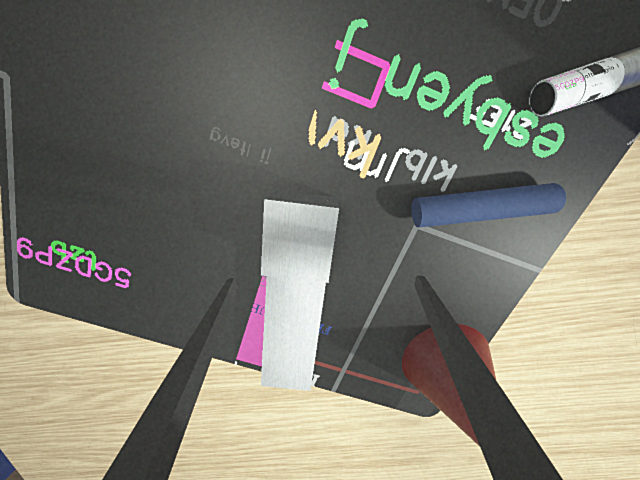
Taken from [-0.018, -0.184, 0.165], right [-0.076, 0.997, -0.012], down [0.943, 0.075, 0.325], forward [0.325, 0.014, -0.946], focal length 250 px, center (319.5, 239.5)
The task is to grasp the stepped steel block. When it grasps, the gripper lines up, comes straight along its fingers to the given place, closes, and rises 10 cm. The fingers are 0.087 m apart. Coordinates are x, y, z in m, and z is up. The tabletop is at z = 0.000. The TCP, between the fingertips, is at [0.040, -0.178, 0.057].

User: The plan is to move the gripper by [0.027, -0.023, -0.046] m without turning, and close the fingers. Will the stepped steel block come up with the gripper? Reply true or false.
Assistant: true

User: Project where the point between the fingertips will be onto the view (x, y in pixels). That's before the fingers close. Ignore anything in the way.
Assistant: [288, 280]

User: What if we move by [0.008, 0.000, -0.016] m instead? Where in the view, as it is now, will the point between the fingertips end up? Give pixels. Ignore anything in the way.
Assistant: [323, 280]

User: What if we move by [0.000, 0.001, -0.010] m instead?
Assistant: [327, 271]
